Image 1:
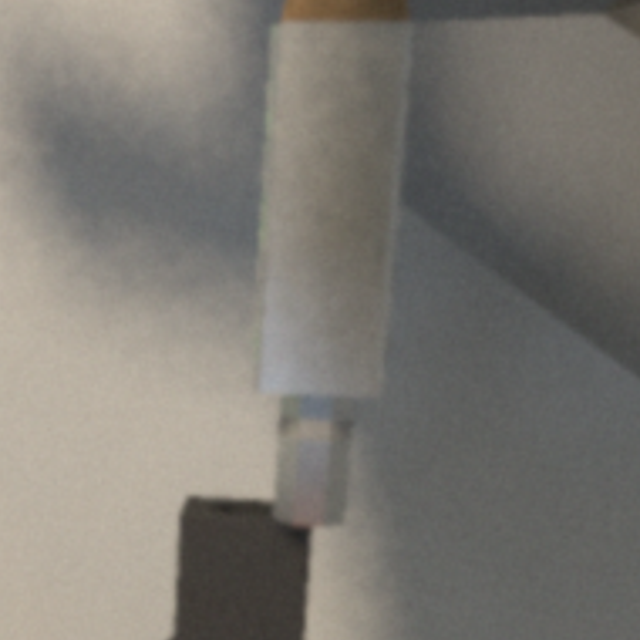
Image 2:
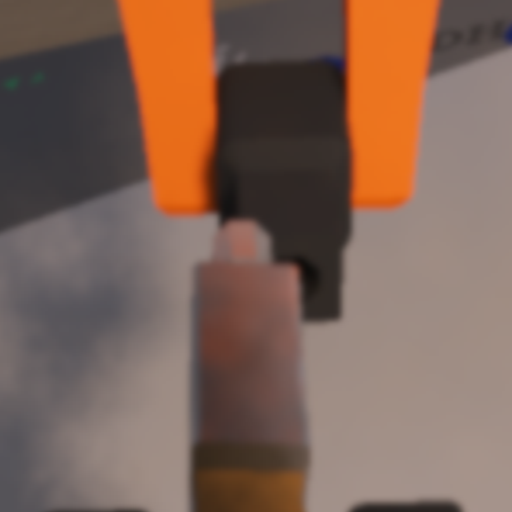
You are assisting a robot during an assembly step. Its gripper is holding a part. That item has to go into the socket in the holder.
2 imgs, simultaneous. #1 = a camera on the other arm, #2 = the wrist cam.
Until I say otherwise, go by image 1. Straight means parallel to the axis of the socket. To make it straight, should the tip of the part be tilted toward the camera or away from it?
The tip should be tilted 2° toward the camera.

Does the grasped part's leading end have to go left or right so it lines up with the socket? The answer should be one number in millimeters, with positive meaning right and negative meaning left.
-3.8
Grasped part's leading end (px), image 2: (240, 244)
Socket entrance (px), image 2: (290, 281)
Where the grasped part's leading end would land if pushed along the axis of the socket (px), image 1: (308, 522)
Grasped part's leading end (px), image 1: (309, 518)
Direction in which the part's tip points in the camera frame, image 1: [-0.03, 0.98, 0.22]
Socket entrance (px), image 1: (246, 508)
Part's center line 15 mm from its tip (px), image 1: (328, 251)

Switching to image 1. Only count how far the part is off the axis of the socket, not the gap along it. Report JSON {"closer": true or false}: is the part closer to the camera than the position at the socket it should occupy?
{"closer": true}

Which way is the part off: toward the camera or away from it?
Toward the camera, 3.4 mm.
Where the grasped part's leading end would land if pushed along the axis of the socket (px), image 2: (240, 242)
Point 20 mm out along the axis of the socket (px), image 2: (304, 469)
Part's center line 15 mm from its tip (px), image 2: (244, 373)

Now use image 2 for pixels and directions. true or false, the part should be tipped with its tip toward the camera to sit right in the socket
true
